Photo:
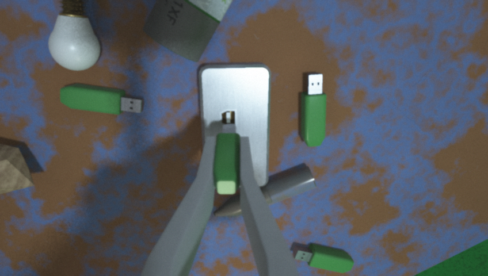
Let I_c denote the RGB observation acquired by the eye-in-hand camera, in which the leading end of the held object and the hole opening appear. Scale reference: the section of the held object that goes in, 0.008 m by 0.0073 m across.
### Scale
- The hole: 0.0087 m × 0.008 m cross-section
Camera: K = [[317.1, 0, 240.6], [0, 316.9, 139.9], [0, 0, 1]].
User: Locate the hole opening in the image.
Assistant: x=228, y=117

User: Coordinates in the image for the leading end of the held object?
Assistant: x=229, y=129

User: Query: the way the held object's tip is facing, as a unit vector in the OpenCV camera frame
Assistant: [0.00, -0.62, 0.79]

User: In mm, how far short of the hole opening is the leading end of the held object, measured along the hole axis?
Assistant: 10.3 mm

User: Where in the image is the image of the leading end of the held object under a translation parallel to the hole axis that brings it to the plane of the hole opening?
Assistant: x=228, y=123

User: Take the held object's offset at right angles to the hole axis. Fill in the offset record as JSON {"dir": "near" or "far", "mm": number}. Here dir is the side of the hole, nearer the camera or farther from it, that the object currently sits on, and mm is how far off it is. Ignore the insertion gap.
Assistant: {"dir": "far", "mm": 3.8}

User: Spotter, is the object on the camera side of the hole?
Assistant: No

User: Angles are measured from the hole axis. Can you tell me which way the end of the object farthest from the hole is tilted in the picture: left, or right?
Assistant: Left

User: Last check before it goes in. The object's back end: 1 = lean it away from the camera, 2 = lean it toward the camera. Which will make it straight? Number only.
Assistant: 2
